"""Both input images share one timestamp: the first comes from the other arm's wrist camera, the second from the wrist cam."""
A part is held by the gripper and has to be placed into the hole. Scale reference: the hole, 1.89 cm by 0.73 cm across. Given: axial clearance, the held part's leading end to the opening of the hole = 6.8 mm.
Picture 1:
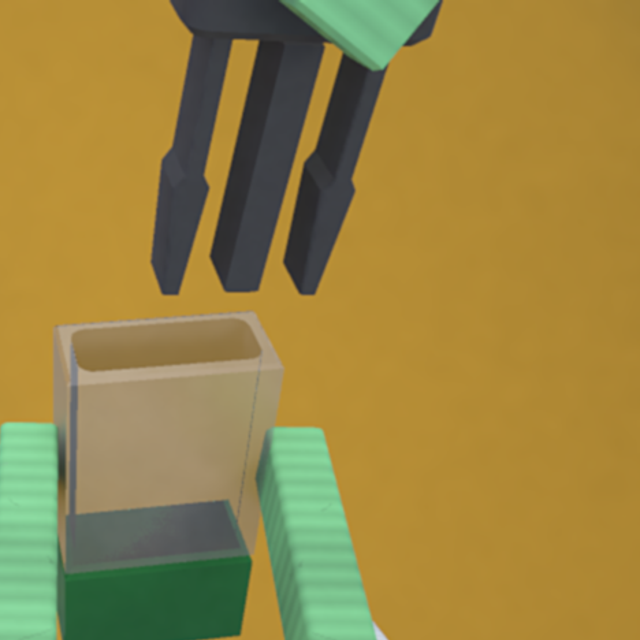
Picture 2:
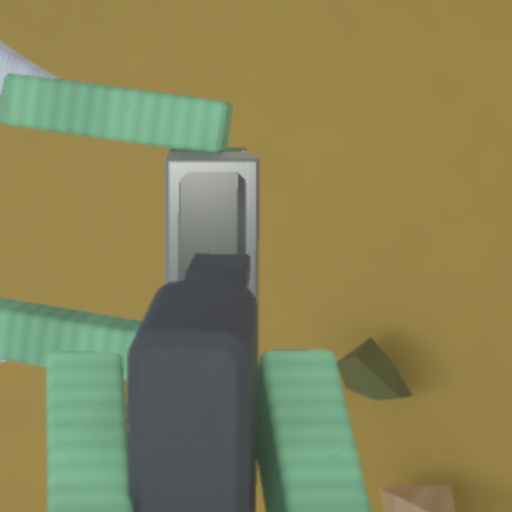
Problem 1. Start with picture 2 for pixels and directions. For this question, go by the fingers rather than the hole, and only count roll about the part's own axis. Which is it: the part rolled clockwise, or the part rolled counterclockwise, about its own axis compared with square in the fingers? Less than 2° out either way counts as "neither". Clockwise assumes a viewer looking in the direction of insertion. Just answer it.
neither
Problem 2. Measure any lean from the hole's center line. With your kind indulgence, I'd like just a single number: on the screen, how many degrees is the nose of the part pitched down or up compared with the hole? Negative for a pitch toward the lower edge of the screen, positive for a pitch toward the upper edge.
+5°
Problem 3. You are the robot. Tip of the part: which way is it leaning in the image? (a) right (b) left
a
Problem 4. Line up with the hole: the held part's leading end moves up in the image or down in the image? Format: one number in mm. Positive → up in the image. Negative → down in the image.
6.5
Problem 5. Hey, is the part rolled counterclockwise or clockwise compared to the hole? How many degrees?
0°
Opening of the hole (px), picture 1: x=165, y=343
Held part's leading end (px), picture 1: x=232, y=277
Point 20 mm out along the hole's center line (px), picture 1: x=179, y=164
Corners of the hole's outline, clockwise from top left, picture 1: x=68, y=330, x=245, y=317, x=266, y=357, x=79, y=372
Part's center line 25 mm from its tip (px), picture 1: x=292, y=36
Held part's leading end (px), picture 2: x=222, y=327
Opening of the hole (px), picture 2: x=212, y=258
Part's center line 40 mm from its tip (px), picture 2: x=192, y=457
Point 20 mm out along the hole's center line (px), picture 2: x=215, y=281
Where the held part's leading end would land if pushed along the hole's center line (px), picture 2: x=220, y=317
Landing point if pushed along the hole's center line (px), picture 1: x=225, y=333
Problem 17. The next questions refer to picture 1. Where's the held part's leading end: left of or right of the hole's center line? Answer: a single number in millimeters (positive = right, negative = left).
6.0
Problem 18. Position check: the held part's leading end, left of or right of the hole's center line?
Right
